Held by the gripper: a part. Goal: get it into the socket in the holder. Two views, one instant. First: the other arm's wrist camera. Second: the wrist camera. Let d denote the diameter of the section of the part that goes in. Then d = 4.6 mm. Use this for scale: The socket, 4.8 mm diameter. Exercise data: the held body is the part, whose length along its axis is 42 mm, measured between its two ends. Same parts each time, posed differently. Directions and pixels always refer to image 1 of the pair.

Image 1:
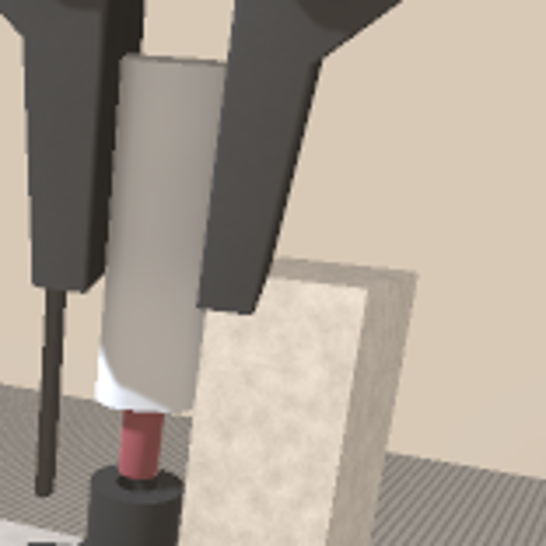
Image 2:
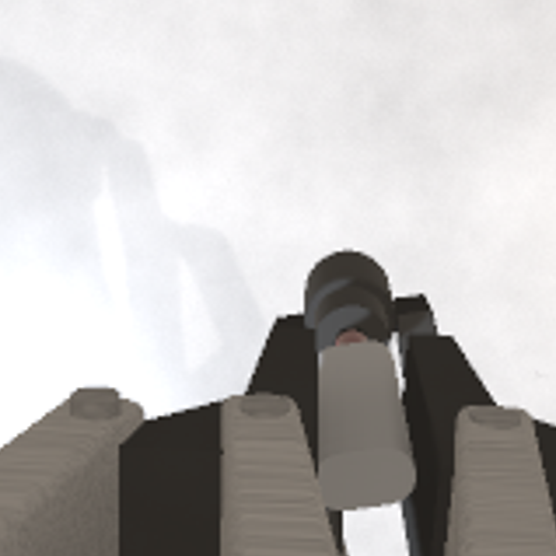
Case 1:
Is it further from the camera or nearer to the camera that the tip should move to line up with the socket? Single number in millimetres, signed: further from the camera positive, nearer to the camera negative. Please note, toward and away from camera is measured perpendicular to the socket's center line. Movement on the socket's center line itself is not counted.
0.0
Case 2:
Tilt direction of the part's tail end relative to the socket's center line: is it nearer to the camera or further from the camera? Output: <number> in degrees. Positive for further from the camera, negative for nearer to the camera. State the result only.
0
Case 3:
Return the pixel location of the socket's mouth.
(137,482)
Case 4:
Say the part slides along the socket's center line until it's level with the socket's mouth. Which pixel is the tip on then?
(137,482)

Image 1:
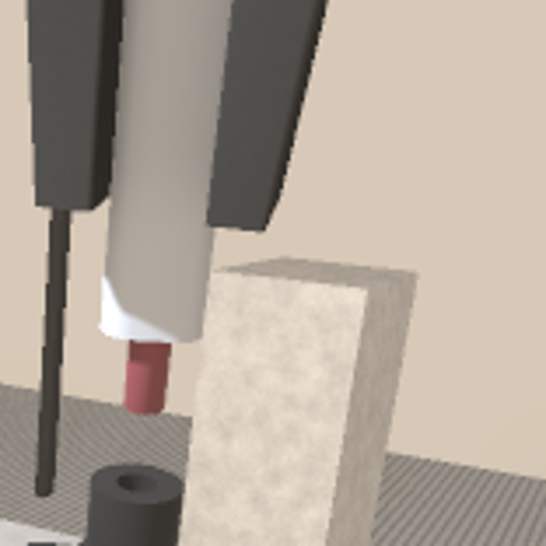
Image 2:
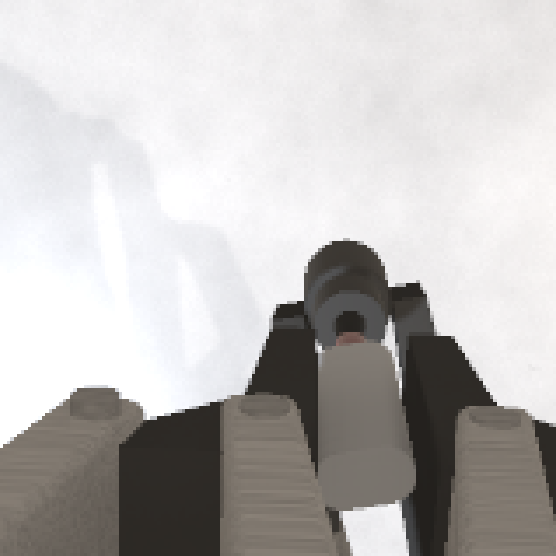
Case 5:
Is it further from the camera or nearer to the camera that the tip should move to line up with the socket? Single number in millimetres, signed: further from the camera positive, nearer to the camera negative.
0.0
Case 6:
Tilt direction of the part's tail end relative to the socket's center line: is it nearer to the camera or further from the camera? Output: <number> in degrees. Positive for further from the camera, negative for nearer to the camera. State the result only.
0
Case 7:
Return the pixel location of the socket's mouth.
(137,482)
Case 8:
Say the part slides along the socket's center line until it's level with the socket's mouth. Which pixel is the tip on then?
(136,482)

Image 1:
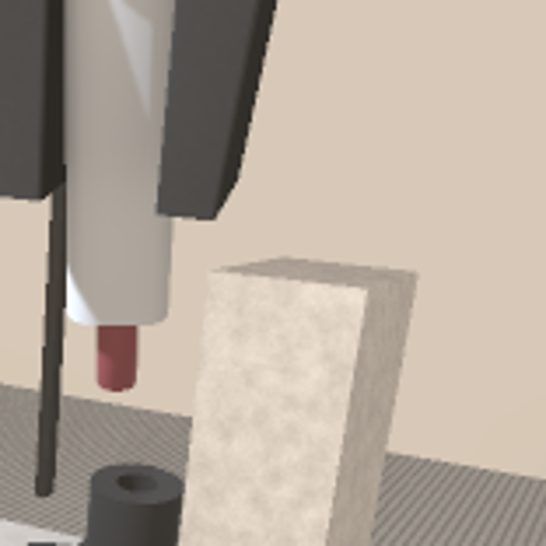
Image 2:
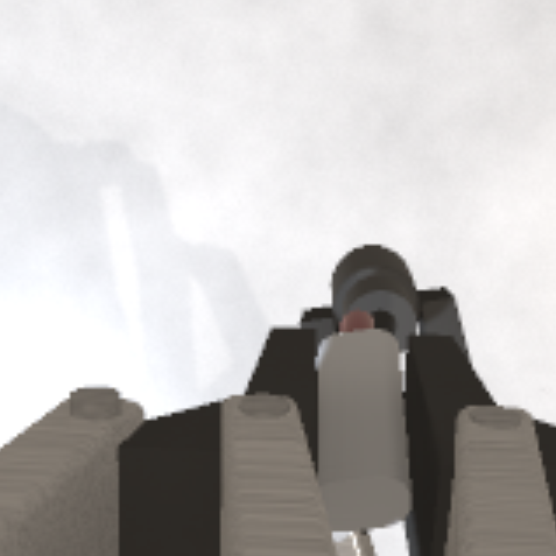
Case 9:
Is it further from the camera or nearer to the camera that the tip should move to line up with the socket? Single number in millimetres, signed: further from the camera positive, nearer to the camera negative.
-3.7
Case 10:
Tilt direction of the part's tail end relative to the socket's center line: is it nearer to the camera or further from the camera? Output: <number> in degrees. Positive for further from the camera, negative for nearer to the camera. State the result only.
-10
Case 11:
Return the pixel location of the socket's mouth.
(137,482)
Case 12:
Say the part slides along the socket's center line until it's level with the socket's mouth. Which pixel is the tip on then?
(109,467)

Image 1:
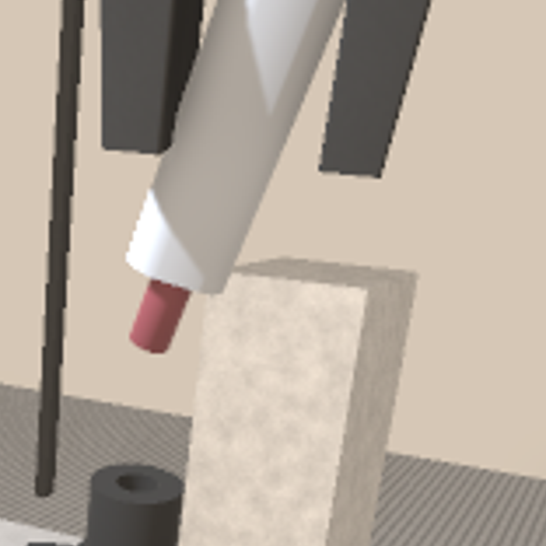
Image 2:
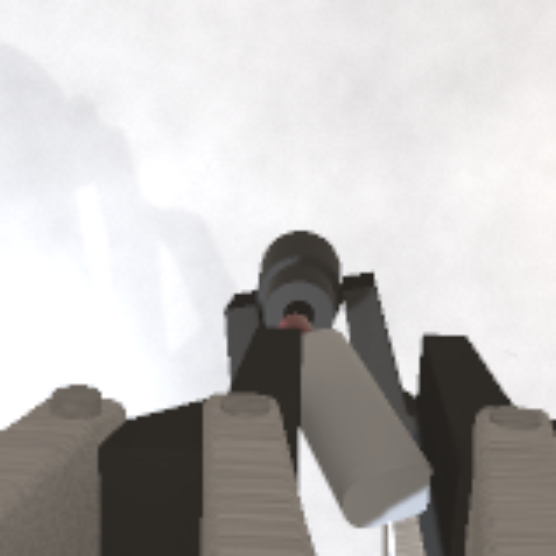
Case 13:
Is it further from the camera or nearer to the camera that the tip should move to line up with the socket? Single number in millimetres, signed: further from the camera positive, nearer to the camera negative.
-3.3
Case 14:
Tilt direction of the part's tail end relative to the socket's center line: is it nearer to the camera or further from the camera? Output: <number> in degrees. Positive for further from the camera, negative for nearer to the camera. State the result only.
-8
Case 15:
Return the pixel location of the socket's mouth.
(137,482)
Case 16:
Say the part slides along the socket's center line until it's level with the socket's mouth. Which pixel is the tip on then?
(136,470)

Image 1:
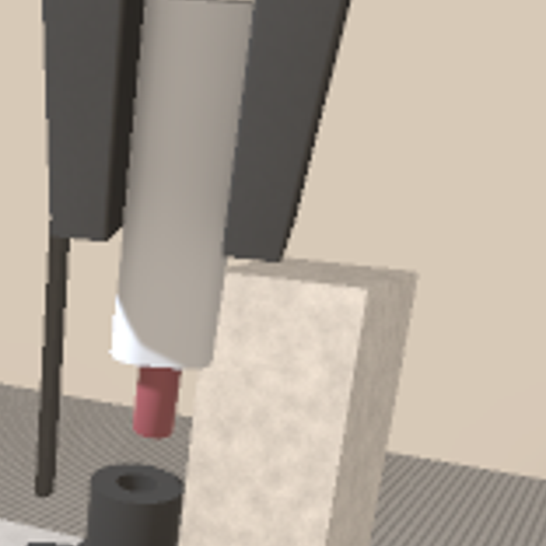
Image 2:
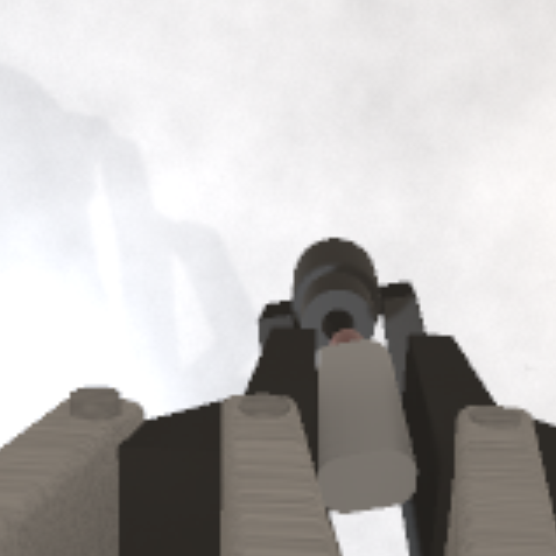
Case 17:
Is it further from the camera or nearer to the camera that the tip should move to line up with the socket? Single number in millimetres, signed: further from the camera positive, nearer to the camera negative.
+0.6
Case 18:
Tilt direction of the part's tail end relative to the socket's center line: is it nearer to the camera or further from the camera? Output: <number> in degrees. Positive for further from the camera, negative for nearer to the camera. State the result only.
-1
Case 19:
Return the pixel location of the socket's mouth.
(137,482)
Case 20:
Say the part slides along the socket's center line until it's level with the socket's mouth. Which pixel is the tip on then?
(146,486)
